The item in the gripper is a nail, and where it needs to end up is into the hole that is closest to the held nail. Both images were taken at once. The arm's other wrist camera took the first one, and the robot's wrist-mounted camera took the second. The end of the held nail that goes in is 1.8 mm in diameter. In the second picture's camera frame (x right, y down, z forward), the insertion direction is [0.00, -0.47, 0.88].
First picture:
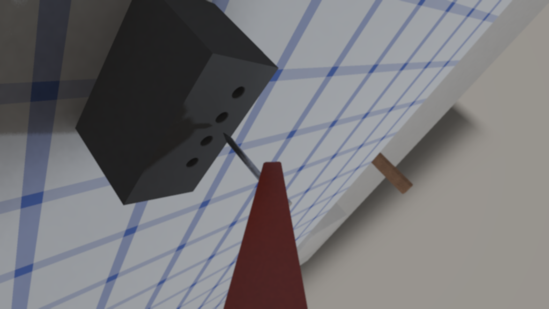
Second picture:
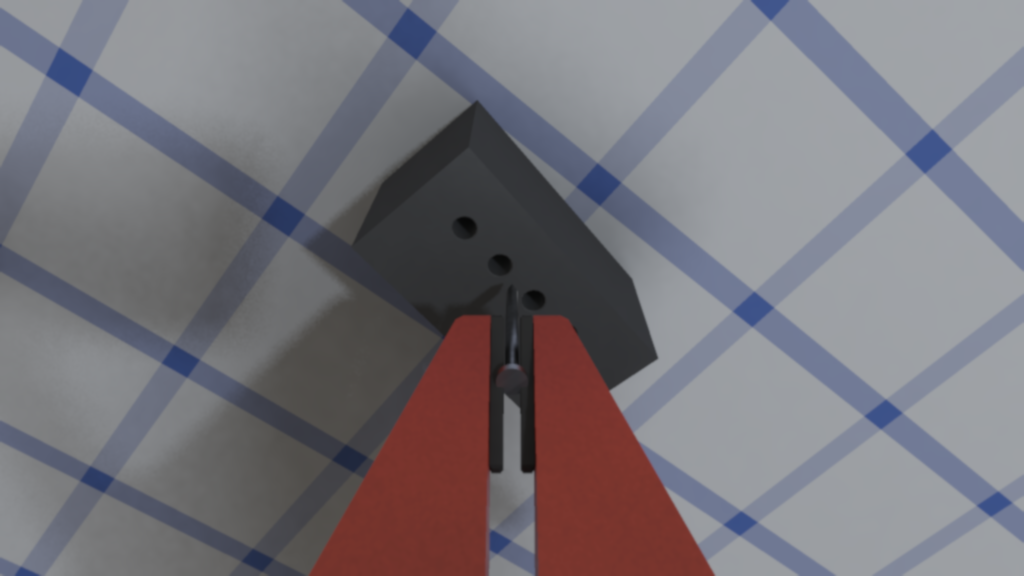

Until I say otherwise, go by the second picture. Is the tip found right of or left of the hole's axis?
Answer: Right
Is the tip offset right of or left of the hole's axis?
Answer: Right
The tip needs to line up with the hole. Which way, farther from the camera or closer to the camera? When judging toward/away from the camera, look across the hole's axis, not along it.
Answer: Closer
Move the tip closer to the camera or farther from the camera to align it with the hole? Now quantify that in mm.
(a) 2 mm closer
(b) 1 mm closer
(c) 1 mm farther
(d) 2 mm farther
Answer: a
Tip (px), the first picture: (223, 132)
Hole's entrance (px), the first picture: (221, 117)
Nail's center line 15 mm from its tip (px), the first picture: (257, 174)
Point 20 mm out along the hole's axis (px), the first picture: (268, 172)
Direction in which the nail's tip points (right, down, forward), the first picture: [-0.61, -0.70, 0.36]
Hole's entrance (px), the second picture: (499, 265)
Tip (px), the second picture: (512, 284)
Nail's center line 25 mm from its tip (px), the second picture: (512, 376)
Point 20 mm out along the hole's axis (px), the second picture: (497, 331)
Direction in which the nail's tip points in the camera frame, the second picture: [0.00, -0.47, 0.88]
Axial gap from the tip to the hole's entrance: 3 mm
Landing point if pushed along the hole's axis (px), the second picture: (512, 276)
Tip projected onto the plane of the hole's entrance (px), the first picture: (217, 125)
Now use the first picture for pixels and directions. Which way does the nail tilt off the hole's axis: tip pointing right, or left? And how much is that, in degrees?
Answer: 0 degrees
